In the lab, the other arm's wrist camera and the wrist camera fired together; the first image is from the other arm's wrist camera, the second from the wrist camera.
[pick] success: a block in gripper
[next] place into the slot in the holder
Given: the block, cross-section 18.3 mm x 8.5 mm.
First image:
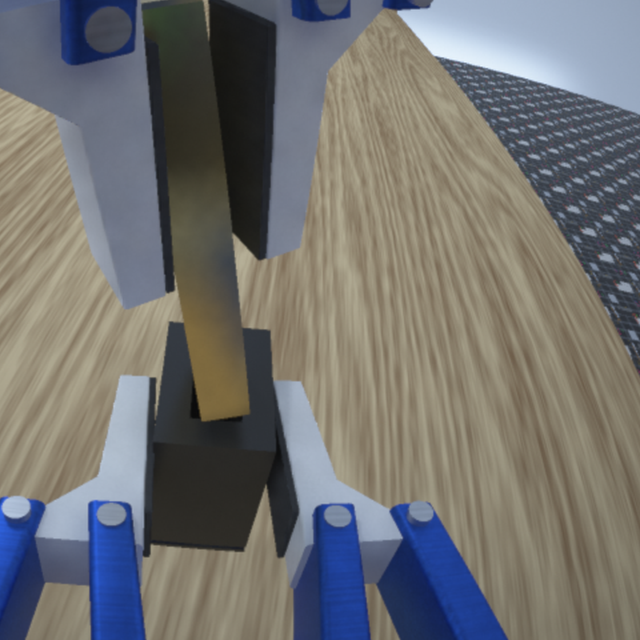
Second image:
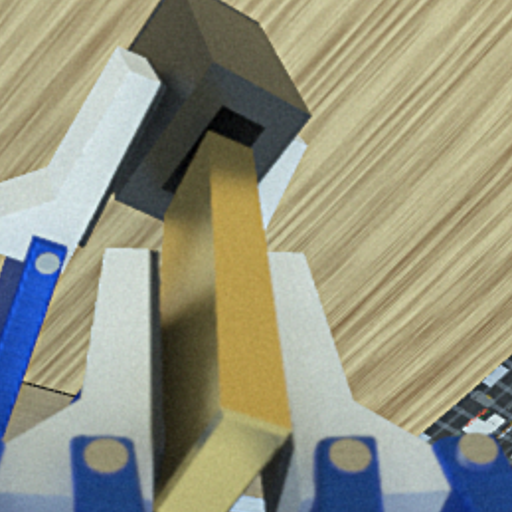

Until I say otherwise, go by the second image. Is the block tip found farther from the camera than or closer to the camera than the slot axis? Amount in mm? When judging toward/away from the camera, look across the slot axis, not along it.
Farther, 2.2 mm
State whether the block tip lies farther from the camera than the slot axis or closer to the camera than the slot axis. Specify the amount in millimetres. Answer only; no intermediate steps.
Farther, 2.2 mm
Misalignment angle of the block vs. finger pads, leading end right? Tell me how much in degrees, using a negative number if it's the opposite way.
+3
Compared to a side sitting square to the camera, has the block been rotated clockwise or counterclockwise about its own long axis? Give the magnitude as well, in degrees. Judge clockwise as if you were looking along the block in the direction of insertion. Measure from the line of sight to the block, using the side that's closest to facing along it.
Clockwise, 28°
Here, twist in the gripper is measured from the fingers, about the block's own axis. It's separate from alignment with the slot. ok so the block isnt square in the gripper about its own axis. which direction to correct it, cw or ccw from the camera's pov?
ccw
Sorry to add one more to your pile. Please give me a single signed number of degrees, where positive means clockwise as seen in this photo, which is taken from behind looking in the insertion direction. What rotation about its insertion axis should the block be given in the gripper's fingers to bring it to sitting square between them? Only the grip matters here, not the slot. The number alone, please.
-21
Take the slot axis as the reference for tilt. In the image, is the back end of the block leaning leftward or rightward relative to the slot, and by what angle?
Leftward, 7°
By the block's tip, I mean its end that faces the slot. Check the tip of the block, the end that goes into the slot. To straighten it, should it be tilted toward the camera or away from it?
Toward the camera
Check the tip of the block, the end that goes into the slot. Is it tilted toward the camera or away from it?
Away from it
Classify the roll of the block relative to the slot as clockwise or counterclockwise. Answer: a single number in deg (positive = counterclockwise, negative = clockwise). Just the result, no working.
+9
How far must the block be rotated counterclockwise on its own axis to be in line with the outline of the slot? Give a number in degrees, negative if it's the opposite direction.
-9
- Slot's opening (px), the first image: (217, 380)
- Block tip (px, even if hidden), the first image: (220, 382)
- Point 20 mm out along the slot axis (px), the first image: (228, 301)
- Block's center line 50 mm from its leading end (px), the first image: (182, 127)
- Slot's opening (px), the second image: (213, 158)
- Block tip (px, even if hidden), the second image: (207, 181)
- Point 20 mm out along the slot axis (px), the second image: (235, 226)
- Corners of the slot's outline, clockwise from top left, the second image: (222, 104), (266, 127), (204, 208), (160, 188)
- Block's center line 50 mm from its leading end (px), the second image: (214, 366)
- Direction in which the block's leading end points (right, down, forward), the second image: [0.03, -0.40, 0.91]
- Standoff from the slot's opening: 3.0 mm
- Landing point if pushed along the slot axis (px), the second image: (204, 171)
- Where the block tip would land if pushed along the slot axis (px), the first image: (218, 392)
